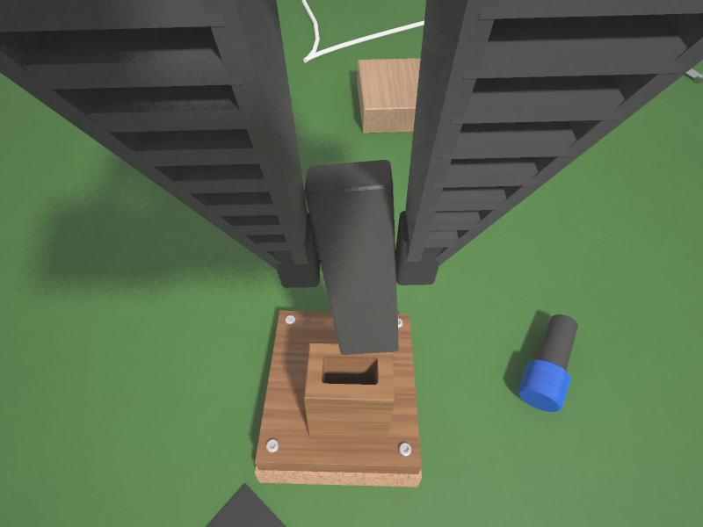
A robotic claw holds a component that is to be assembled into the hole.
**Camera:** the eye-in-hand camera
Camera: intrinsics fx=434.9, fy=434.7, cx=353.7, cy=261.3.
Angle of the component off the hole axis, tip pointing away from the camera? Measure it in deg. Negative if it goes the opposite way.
-1
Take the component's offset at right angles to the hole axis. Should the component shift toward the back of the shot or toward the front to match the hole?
Toward the front
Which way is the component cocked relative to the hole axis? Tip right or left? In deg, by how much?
Right, 7 degrees
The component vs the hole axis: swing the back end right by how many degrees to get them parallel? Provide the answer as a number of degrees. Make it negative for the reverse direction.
+7
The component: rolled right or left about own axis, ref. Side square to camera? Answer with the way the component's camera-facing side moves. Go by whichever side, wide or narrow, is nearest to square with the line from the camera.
Left
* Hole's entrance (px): (350, 370)
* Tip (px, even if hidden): (369, 340)
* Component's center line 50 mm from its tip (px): (353, 217)
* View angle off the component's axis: 33 degrees
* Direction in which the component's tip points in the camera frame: [0.09, 0.68, 0.73]
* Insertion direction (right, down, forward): [-0.02, 0.67, 0.74]
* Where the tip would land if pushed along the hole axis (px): (367, 359)
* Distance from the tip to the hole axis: 0.68 cm
